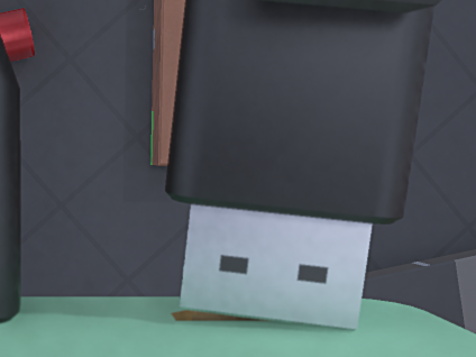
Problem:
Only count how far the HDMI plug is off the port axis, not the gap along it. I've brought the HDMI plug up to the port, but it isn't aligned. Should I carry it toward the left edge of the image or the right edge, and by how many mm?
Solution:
The left edge, 0.8 mm
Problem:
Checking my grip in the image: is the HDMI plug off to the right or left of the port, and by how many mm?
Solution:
Right, 0.8 mm
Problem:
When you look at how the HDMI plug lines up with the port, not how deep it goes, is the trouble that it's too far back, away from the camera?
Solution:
No
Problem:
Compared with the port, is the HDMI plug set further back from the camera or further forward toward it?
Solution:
Further forward
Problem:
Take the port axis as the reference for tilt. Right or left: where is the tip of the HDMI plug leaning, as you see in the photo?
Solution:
left
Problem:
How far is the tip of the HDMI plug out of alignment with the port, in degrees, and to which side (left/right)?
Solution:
6 degrees, left
